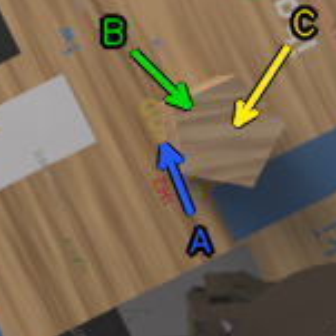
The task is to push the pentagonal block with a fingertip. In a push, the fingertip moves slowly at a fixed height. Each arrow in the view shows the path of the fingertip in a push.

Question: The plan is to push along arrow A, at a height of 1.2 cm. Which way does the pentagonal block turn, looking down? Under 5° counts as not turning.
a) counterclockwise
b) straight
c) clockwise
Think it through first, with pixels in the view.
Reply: The push goes from [190, 211] to [164, 146].
In the view, it goes mostly up.
The center of mass is at [216, 131].
The push's line passes left of the center of mass.
Pushing up, left of the center of mass, turns it clockwise.
Answer: c
